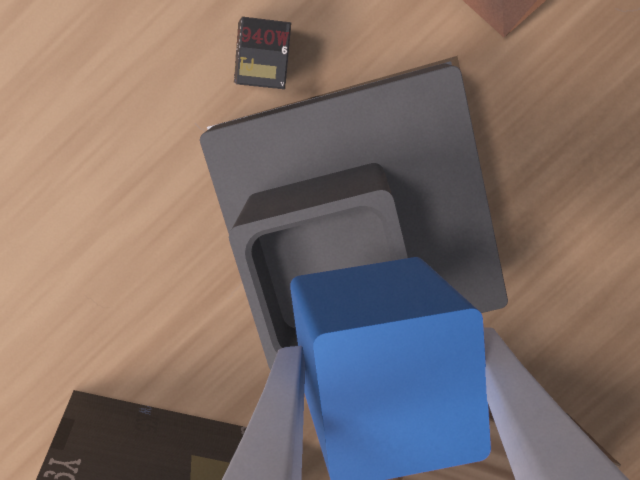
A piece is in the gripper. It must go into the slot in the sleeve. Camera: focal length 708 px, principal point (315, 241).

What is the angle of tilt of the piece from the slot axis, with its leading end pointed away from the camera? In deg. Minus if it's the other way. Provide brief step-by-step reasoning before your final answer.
Leading end at (364, 330)
30 mm back along its center line: (396, 385)
If it were straight, that would be at (369, 391)
The difference has a component of 4.9 px toward the camera
At about 4.56 px/mm, that's 4.9 / 4.56 = 1.1 mm
Its back end leans asin(1.1 / 30) = 2° that way, so its leading end points away from the camera
So: +2
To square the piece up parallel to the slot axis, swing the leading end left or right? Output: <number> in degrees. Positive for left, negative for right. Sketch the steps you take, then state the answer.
Leading end at (364, 330)
30 mm back along its center line: (396, 385)
If it were straight, that would be at (369, 391)
The difference has a component of 27.6 px right
At about 5.08 px/mm, that's 27.6 / 5.08 = 5.4 mm
Its back end leans asin(5.4 / 30) = 10° that way, so its leading end points left
So: -10
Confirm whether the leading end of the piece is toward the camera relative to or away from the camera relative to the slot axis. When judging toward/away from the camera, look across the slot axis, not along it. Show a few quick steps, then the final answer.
Leading end at (364, 330), slot at (328, 286)
Gap along the axis ≈ 38.5 mm
Pushed straight in, it lands at (359, 276)
Its miss has a component of 9.0 px toward the camera
Scale that way ≈ 3.24 px/mm
Offset = 9.0 / 3.24 = 2.8 mm
So: Toward
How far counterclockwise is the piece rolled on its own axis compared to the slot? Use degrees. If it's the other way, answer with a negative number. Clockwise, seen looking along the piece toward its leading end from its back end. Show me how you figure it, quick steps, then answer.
Across its leading end, its midline runs from (297, 341) to (429, 319)
Matched to the slot, that would run from (299, 350) to (427, 310)
So it's rolled about 8° clockwise
So: -8
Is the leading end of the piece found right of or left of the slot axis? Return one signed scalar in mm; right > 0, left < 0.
+9.0
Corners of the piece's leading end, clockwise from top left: (288, 277), (423, 255), (434, 379), (306, 403)
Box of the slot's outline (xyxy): [245, 207, 409, 360]
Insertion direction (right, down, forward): [0.03, -0.28, 0.96]
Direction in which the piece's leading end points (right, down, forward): [-0.15, -0.24, 0.96]
